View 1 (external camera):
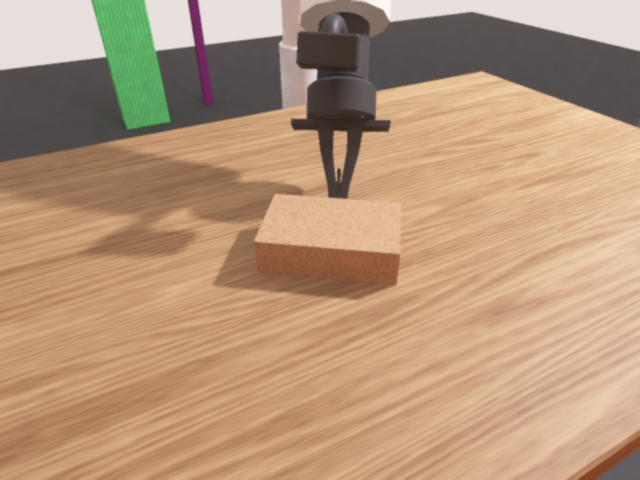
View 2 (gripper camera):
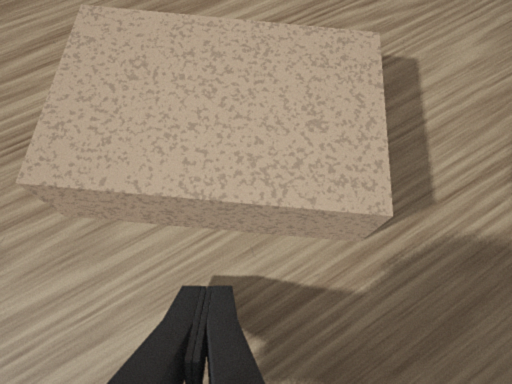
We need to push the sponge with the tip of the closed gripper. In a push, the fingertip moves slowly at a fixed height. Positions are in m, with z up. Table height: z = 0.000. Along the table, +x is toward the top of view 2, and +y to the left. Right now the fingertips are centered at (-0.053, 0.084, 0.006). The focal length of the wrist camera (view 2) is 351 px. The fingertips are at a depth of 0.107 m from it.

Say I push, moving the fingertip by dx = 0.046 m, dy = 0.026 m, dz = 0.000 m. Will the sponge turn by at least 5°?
Yes
